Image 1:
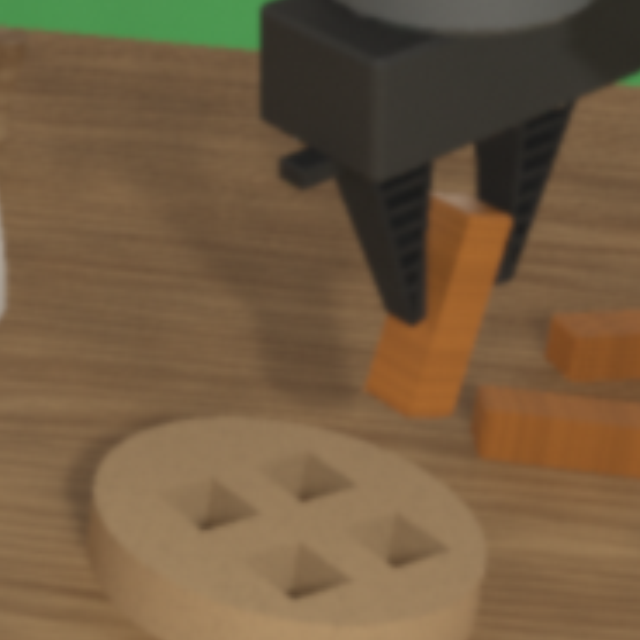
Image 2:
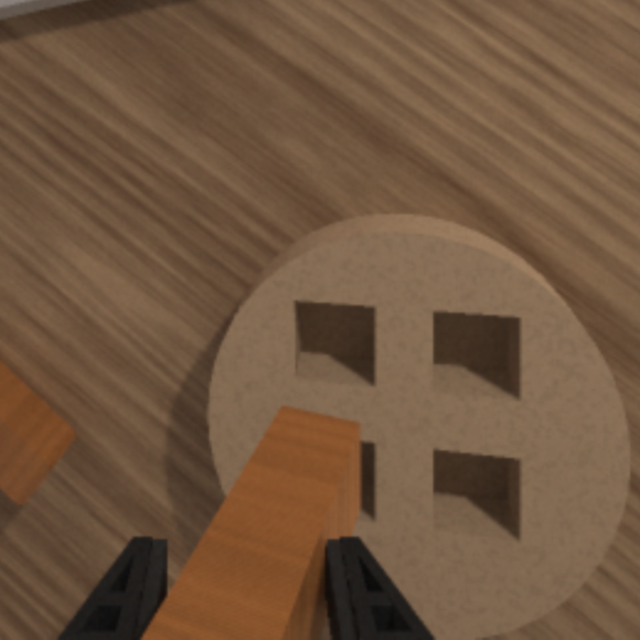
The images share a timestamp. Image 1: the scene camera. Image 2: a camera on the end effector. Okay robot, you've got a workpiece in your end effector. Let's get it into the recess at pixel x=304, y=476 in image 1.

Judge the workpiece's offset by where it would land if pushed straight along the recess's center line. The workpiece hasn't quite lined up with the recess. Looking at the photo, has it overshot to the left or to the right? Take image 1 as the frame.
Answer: It has overshot to the right.
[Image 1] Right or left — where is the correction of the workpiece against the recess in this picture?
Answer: Left
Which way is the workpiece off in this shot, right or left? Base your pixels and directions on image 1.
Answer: It's off to the right.
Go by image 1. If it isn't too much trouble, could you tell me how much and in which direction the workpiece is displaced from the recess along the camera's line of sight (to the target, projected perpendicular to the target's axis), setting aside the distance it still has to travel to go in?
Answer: 19.9 mm toward the camera
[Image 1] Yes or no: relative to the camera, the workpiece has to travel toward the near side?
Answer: No
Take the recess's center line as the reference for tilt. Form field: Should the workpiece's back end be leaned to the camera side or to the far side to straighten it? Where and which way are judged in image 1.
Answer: The back end should be leaned 9° to the camera side.
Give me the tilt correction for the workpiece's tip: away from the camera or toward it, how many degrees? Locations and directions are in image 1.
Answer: Away from the camera, 9°
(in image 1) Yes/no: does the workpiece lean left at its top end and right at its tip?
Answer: no
